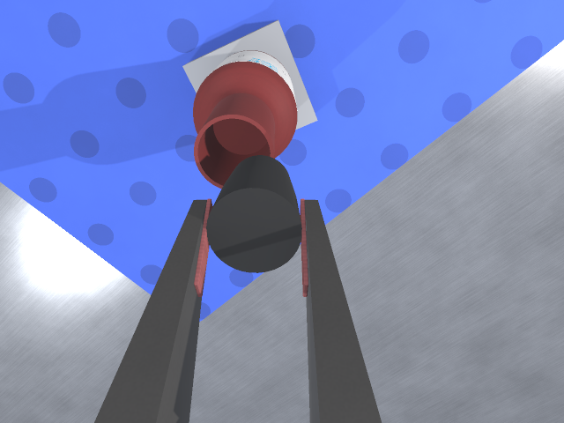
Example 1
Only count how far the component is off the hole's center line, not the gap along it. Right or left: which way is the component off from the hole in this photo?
It's off to the right.
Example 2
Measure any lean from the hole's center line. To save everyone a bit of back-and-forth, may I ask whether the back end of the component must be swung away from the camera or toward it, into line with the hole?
Away
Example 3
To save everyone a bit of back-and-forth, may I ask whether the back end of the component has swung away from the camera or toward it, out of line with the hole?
Toward
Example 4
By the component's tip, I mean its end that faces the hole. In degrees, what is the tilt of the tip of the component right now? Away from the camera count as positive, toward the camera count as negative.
+2°
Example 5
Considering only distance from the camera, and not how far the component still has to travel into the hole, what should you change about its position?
Move it closer to the camera
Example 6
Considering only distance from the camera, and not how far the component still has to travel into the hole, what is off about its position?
It is too far from the camera
